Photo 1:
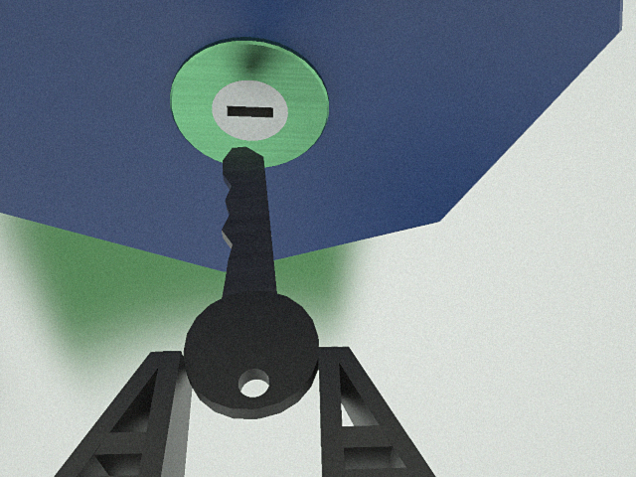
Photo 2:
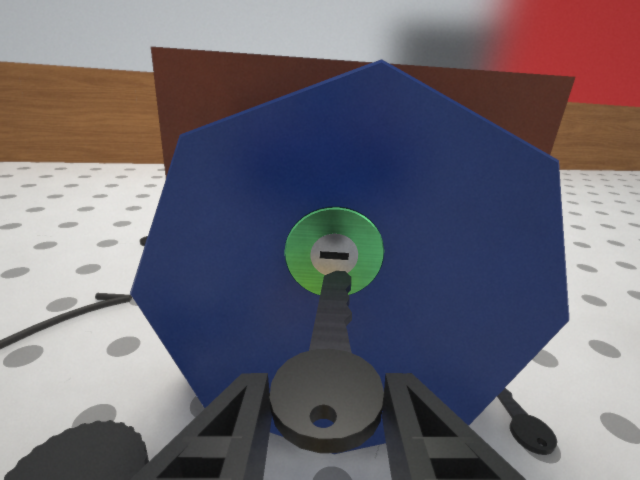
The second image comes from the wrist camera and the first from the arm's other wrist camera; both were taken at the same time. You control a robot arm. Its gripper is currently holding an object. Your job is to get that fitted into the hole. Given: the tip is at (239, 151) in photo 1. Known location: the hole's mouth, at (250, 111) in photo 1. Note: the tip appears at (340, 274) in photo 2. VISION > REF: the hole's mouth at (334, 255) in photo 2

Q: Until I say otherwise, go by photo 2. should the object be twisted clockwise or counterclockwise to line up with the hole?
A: clockwise
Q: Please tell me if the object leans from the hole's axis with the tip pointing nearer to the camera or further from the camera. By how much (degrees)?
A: 1° further
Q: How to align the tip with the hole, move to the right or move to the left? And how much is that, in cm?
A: 0.13 cm left
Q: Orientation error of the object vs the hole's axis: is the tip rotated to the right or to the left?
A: right
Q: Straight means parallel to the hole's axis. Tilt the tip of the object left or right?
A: Left
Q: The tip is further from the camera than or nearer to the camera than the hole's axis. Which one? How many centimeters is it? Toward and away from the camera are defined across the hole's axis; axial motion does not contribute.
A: 0.01 cm further
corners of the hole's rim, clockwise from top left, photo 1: (226, 105), (273, 107), (273, 117), (227, 115)
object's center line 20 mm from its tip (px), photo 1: (245, 237)
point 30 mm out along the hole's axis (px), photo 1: (241, 232)
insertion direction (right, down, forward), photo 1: [-0.02, -0.76, 0.65]
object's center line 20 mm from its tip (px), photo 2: (335, 318)
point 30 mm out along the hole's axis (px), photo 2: (337, 316)
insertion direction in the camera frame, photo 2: [0.01, -0.40, 0.92]
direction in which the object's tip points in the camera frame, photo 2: [0.11, -0.39, 0.91]
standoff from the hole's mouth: 1.11 cm
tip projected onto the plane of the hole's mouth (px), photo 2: (338, 255)
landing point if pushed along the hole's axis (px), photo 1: (242, 111)
